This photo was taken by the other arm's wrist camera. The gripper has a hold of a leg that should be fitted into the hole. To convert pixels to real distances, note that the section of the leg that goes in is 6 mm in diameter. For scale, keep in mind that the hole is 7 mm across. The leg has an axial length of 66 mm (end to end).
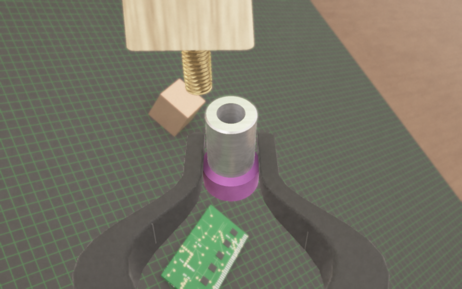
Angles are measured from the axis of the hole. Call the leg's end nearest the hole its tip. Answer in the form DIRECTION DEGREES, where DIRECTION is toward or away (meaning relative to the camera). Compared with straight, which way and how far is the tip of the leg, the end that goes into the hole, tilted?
toward 6

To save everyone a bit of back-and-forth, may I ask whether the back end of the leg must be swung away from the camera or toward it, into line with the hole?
Toward

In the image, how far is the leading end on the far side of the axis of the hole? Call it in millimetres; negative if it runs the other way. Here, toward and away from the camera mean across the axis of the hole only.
-2

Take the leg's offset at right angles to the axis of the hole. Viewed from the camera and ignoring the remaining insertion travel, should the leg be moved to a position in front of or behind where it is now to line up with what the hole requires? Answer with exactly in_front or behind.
behind

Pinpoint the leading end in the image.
(198, 87)

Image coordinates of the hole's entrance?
(230, 113)

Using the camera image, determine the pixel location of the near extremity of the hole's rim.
(231, 123)

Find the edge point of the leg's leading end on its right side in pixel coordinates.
(211, 87)

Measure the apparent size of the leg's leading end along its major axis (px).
26 px

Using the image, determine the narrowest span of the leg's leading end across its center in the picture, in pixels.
16 px

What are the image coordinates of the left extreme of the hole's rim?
(216, 113)

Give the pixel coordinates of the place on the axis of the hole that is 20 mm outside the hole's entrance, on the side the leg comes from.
(230, 43)

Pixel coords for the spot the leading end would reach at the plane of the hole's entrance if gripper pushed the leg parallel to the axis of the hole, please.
(201, 118)

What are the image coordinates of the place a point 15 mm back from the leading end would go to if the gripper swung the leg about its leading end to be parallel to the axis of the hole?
(194, 29)
